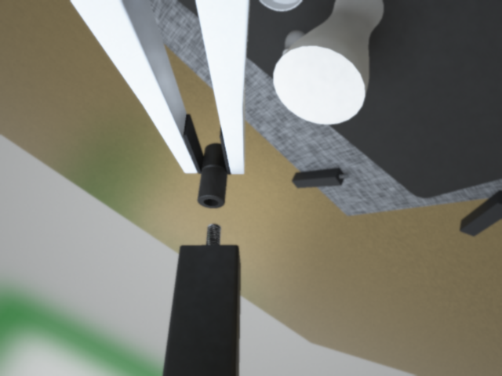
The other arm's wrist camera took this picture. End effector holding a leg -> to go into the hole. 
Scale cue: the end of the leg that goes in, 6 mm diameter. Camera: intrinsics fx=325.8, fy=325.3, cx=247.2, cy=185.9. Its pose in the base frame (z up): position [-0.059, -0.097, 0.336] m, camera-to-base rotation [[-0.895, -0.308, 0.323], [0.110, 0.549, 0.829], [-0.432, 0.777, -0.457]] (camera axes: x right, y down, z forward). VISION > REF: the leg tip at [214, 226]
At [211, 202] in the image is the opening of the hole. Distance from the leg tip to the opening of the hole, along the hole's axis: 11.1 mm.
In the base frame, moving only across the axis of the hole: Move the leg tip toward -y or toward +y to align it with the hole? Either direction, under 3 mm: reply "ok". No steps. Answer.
ok

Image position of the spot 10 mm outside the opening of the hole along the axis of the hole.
[208, 223]

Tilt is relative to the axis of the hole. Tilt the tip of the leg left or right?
Right

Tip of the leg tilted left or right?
Left

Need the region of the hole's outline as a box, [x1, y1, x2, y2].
[203, 199, 218, 206]

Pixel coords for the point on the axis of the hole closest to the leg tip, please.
[208, 225]

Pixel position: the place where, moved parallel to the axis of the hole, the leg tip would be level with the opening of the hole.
[216, 203]

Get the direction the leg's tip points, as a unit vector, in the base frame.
[0.44, 0.05, -0.90]

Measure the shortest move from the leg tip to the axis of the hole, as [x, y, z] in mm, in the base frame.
[2.2, -1.0, 1.0]

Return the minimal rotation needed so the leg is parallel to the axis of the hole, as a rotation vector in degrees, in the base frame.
[-5, 3, -2]

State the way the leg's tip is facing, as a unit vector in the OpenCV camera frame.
[0.00, -0.80, 0.59]

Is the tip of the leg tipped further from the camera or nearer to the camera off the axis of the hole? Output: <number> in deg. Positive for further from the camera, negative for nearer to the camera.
+6

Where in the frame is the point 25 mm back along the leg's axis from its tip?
[210, 284]

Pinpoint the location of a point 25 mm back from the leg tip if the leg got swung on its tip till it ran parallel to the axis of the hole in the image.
[207, 286]
